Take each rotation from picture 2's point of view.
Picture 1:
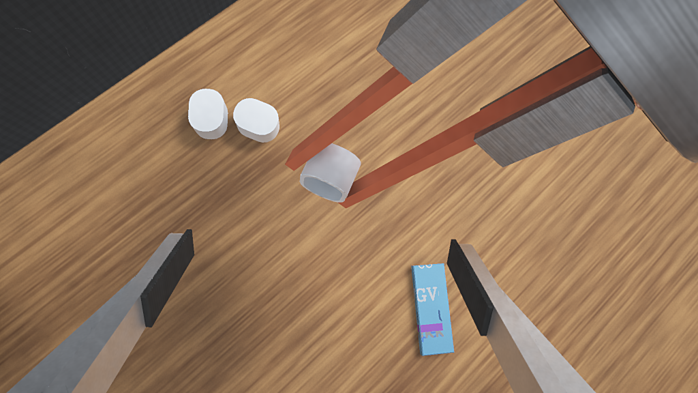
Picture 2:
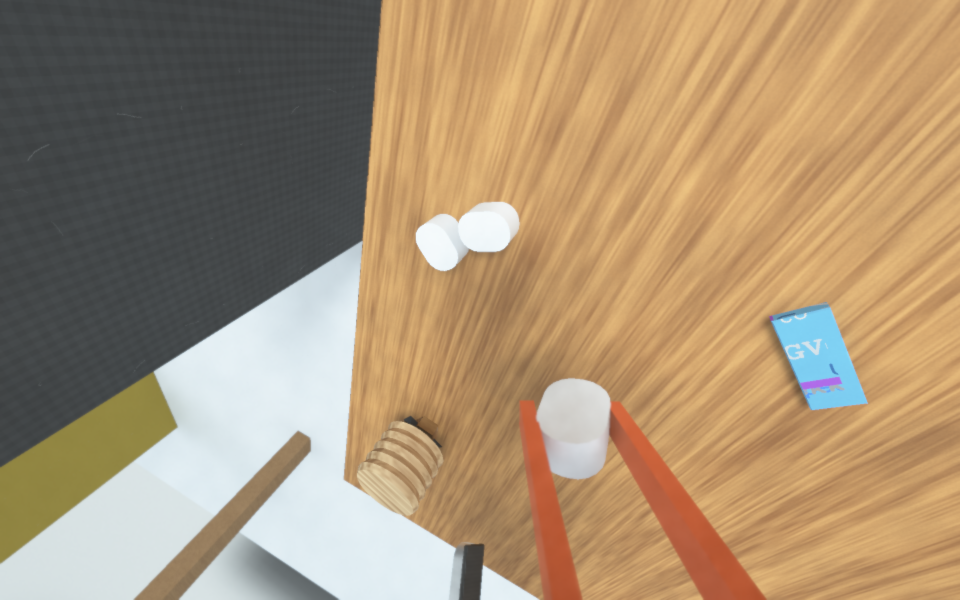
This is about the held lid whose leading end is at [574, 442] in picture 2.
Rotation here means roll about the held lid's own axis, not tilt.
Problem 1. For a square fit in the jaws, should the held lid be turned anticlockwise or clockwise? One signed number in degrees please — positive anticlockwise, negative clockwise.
21.5
